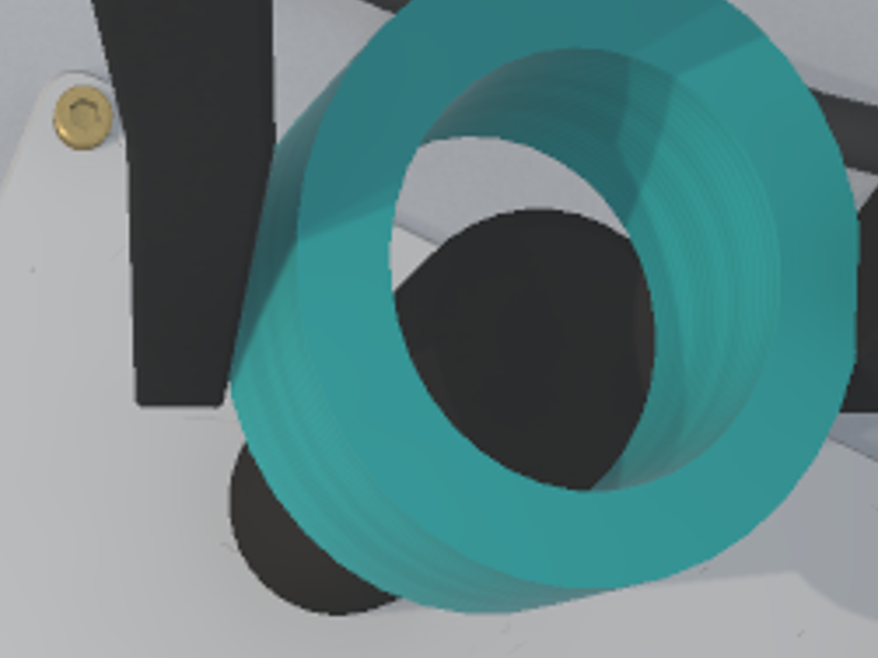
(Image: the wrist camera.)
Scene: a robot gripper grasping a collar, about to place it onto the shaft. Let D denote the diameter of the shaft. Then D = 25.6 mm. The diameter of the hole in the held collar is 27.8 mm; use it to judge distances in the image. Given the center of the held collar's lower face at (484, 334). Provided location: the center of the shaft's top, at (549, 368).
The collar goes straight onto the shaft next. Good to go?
Not yet. Swing the collar's tail end 7° to the left, pivoting on its leading end. Move the collar 9 mm to the right. Then slide it straight on.

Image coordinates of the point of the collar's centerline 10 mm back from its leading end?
(555, 293)

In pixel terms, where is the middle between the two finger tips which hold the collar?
(512, 347)

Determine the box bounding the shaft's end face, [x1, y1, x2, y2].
[415, 226, 681, 507]

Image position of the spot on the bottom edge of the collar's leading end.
(479, 614)

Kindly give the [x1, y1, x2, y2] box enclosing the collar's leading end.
[220, 48, 729, 614]

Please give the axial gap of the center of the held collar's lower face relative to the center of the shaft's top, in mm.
9

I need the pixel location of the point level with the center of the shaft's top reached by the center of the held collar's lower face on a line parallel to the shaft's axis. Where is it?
(442, 366)
